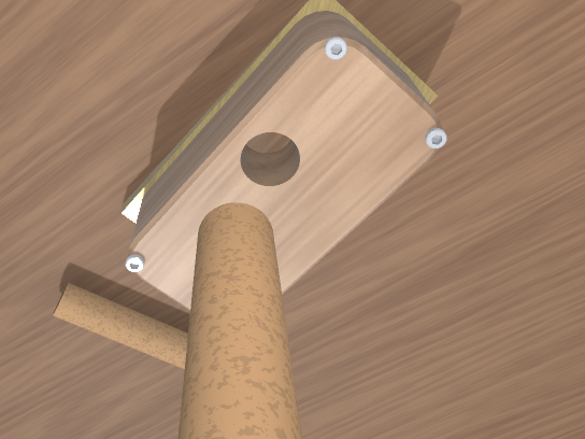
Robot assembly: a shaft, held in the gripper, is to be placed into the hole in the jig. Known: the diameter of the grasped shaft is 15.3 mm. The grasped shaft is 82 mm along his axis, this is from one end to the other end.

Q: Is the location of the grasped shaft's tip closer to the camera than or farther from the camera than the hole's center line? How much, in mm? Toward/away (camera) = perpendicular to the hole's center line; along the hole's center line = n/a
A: 17.5 mm closer

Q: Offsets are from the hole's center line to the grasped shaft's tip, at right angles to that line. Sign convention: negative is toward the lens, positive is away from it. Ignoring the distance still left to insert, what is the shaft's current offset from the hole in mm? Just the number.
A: -17.5

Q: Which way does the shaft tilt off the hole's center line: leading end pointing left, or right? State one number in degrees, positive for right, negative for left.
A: -1

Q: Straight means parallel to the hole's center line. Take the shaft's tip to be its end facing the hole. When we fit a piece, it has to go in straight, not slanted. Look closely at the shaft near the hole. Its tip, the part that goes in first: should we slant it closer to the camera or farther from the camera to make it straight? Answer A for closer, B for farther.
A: A
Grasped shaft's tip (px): (235, 237)
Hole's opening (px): (270, 159)
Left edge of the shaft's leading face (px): (198, 239)
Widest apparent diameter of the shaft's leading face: 76 px
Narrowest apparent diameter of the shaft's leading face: 67 px
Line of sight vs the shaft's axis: 27°
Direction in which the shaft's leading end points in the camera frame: [-0.02, -0.40, 0.91]

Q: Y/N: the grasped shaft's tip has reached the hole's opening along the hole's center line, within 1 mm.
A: No
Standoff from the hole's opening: 71.3 mm
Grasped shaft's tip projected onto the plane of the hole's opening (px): (236, 108)
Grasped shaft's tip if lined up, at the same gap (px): (284, 303)
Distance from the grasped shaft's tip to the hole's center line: 19.9 mm
